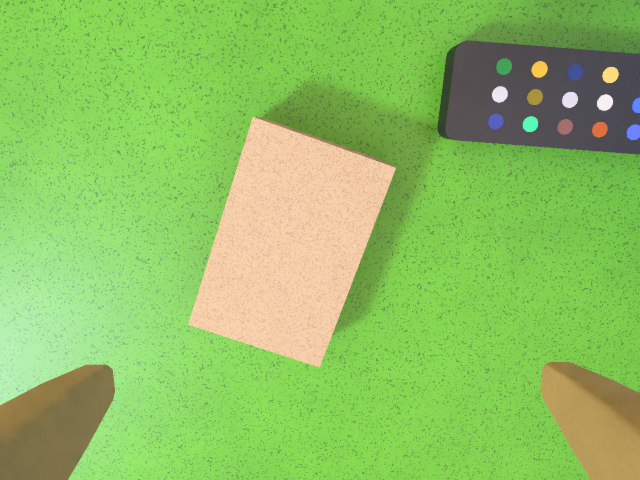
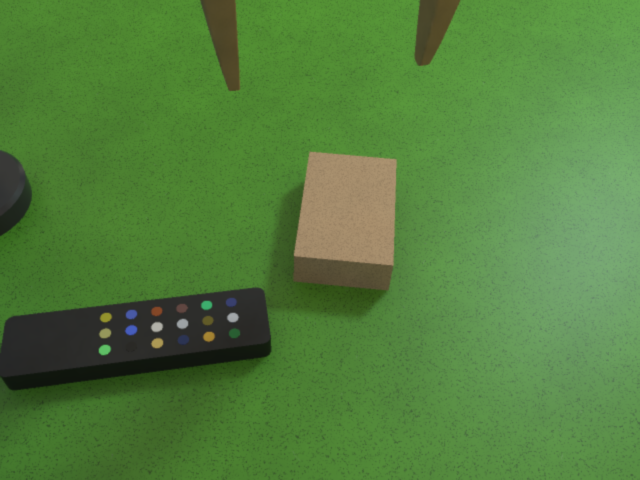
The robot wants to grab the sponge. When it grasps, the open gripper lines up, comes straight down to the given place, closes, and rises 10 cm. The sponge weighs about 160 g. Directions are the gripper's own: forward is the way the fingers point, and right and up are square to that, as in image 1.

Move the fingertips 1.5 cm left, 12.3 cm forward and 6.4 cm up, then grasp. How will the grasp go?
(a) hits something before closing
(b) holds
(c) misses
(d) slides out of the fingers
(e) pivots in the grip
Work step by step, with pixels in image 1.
Open fingertips: (173, 121) and (411, 119)
Their height above the table: 1.8 cm
Way in: clear.
The fingers overlap it by 1.1 cm from their tips.
They meet a corner or a slope.
That's too steep for friction to hold.
Answer: d
